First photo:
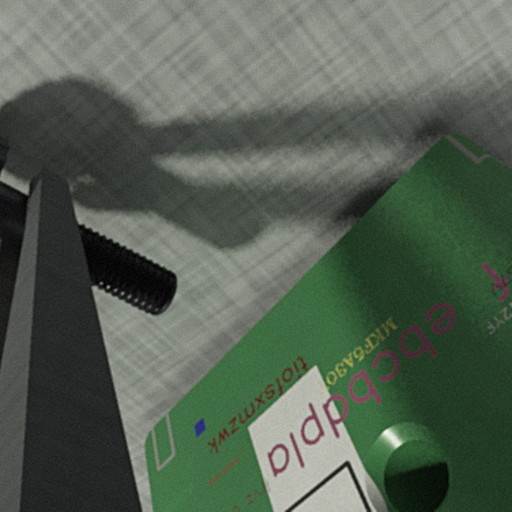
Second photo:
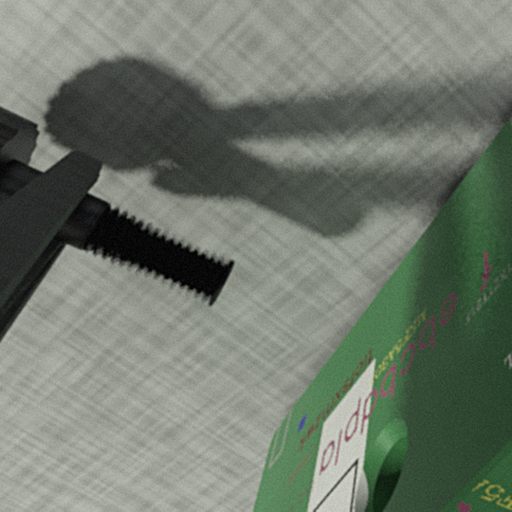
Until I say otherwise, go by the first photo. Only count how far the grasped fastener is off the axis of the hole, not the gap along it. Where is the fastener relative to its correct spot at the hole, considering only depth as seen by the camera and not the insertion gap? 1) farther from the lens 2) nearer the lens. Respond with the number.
1

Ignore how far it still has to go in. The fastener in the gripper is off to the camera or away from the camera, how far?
Away from the camera, 38.9 mm.

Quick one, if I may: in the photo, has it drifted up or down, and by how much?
Up, 8.3 mm
